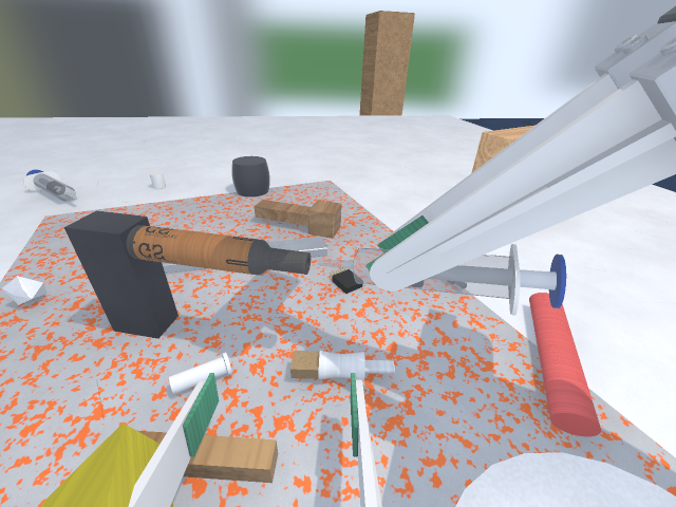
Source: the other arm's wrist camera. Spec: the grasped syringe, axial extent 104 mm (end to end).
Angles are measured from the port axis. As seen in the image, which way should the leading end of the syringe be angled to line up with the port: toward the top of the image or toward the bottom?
top
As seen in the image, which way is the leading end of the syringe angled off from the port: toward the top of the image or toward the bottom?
bottom
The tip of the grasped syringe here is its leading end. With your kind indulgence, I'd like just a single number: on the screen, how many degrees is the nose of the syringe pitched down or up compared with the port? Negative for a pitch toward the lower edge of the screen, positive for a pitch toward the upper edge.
-2°
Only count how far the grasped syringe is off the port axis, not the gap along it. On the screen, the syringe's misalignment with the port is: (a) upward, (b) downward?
(a) upward
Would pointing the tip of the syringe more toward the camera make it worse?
No
